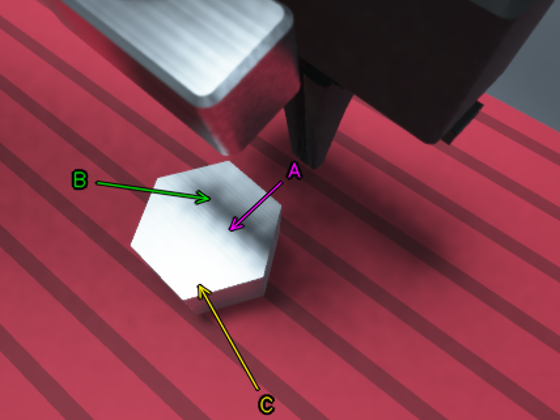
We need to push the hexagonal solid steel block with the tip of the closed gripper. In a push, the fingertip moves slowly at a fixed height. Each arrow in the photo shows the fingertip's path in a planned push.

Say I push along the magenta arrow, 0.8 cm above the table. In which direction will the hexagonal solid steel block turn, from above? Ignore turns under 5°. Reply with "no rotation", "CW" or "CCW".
no rotation
